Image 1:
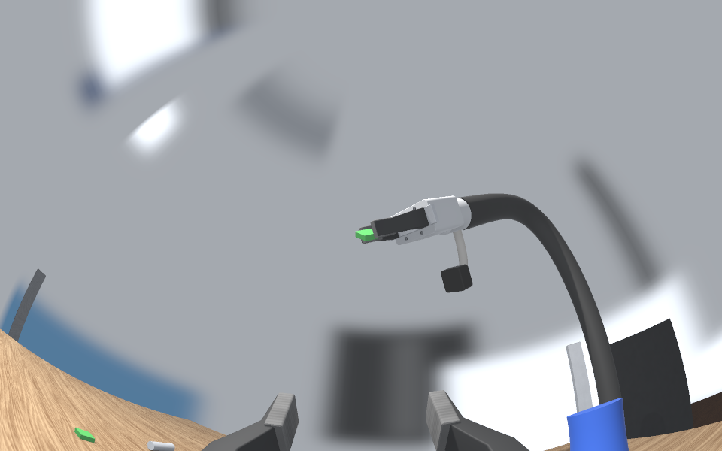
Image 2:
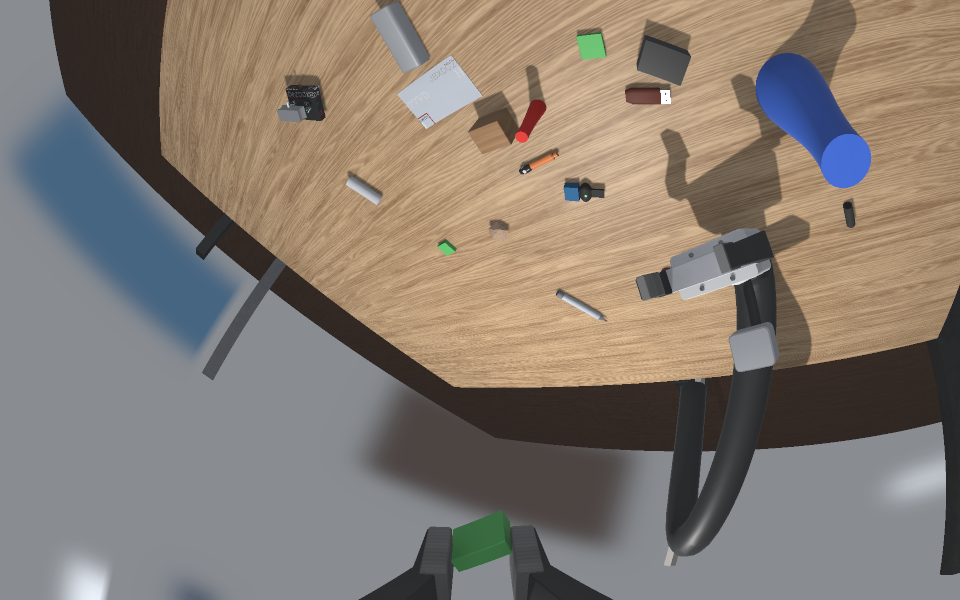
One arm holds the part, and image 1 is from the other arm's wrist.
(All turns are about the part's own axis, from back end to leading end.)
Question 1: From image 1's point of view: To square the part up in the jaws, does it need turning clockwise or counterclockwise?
Counterclockwise
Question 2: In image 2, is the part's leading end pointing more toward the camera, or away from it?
Away
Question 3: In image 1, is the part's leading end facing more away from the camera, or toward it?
Toward
